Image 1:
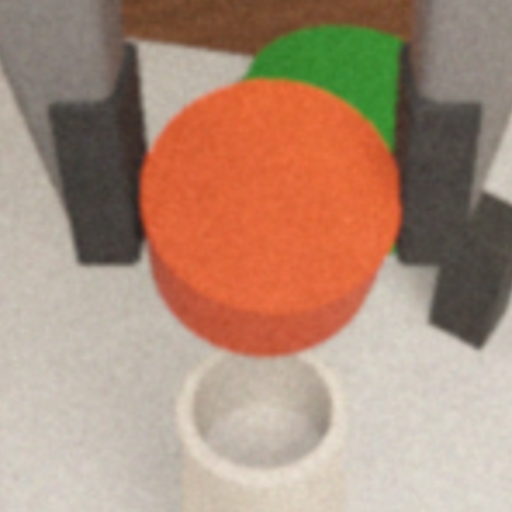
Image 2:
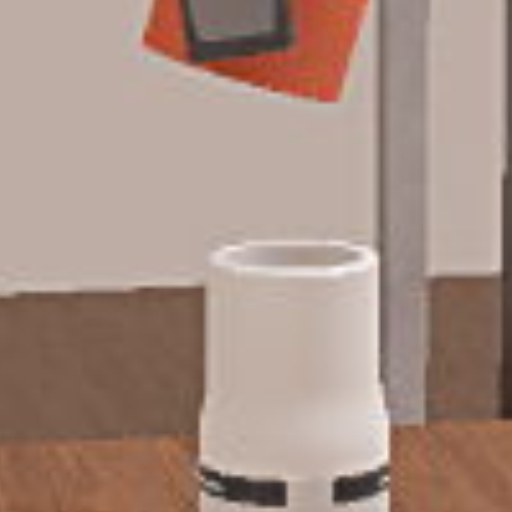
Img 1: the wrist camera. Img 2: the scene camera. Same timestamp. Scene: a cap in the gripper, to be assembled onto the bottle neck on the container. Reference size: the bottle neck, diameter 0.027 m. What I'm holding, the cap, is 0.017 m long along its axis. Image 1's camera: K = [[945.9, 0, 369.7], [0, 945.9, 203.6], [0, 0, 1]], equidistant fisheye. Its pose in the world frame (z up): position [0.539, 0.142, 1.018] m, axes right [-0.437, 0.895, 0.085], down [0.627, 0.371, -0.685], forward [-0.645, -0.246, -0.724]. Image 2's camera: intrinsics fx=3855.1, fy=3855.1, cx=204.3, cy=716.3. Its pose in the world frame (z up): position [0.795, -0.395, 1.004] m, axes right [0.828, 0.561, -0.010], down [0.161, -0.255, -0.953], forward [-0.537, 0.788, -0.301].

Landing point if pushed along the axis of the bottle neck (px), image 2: [241, 255]
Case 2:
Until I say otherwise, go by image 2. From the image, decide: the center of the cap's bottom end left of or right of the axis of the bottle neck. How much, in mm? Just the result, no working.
Left, 8.1 mm
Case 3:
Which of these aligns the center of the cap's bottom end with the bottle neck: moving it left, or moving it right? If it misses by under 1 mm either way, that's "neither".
Right
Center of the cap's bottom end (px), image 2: [240, 72]
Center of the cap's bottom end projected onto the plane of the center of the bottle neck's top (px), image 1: [263, 363]
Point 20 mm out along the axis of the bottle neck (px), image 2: [293, 127]
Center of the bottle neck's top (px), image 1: [262, 406]
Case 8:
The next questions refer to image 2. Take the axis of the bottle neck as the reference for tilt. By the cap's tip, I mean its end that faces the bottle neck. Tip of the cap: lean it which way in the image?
Right
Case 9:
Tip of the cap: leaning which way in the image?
Left
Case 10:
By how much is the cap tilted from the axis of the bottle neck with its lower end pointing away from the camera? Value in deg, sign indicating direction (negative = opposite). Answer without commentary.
-3
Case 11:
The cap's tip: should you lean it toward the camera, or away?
away
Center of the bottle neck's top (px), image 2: [293, 256]
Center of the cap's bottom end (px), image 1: [263, 247]
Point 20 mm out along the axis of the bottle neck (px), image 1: [261, 332]
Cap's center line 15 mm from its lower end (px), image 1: [270, 198]
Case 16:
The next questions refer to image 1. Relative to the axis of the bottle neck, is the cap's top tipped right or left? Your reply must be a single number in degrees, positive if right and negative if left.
3
